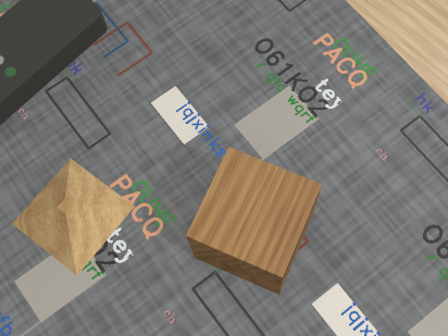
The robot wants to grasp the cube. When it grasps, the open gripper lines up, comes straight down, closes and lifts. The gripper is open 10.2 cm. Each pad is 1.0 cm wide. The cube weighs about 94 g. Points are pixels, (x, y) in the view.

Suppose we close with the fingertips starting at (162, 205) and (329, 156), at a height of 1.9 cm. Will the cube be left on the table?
Yes
